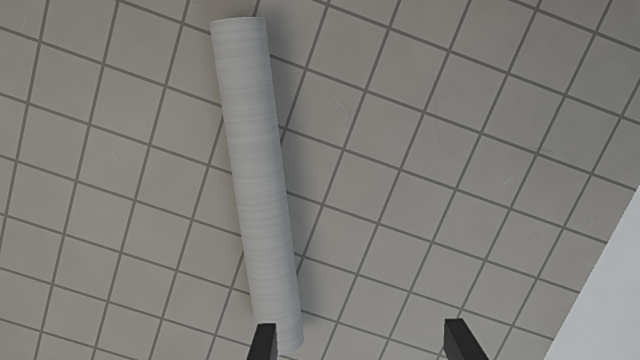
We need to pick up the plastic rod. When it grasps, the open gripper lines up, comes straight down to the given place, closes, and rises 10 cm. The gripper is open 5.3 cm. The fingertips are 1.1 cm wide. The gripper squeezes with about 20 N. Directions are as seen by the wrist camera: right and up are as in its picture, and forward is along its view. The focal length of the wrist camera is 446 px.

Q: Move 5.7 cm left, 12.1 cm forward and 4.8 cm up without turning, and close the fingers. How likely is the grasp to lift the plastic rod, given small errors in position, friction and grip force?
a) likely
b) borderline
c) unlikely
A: a

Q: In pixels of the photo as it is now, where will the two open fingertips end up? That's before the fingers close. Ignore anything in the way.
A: (199, 183) and (289, 181)

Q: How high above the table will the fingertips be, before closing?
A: 1.5 cm

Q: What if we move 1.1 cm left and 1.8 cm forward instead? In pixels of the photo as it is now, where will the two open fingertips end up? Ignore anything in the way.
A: (250, 320) and (398, 317)
